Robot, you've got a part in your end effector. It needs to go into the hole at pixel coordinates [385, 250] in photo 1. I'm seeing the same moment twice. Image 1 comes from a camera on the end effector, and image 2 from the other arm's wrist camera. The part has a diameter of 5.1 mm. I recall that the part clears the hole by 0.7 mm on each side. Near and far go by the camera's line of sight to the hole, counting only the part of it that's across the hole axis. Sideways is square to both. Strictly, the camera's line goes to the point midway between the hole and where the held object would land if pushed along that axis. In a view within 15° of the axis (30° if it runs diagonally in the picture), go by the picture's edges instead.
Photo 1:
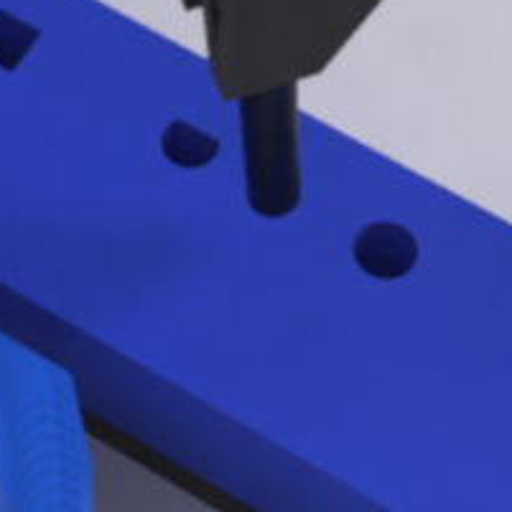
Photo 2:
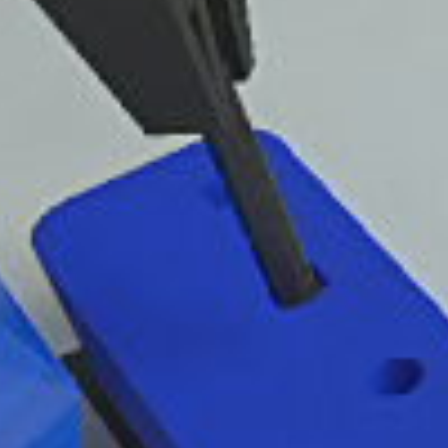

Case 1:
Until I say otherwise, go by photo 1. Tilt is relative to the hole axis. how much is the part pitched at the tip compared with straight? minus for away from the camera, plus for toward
+2.8°
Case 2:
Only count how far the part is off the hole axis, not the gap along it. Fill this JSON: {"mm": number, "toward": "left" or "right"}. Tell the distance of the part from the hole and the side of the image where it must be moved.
{"mm": 12, "toward": "right"}
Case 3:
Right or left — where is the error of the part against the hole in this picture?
Left
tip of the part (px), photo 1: [273, 194]
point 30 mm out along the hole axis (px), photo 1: [447, 77]
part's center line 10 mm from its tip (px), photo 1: [270, 131]
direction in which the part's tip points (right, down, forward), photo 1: [0.11, 0.38, 0.92]
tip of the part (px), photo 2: [296, 295]
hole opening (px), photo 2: [395, 377]
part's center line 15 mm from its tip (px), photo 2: [245, 176]
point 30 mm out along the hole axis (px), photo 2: [315, 154]
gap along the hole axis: 7 mm
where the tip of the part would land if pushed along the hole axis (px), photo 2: [315, 345]
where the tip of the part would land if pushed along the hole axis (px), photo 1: [267, 231]
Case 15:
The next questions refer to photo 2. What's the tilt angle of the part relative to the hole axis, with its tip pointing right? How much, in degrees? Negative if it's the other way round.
1.5
